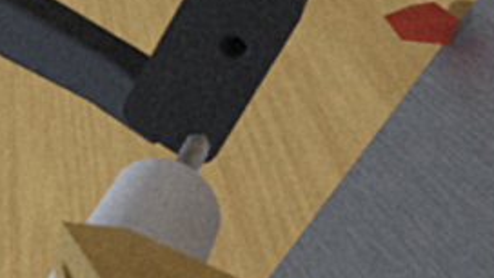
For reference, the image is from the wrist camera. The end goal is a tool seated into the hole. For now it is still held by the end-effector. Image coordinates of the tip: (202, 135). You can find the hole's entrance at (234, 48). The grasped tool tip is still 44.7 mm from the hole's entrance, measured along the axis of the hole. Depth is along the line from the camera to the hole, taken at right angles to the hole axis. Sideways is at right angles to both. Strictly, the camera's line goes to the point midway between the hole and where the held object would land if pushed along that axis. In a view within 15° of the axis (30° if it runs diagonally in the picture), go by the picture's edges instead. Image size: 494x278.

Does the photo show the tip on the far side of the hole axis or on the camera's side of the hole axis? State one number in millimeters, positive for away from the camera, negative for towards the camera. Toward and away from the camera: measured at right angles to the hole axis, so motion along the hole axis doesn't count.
0.4
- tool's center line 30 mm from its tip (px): (158, 220)
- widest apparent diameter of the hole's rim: 24 px
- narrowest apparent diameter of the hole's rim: 21 px
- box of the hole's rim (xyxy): [223, 37, 246, 59]
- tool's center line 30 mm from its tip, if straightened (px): (158, 220)
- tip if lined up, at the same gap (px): (191, 125)
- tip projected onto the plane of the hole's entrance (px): (244, 55)
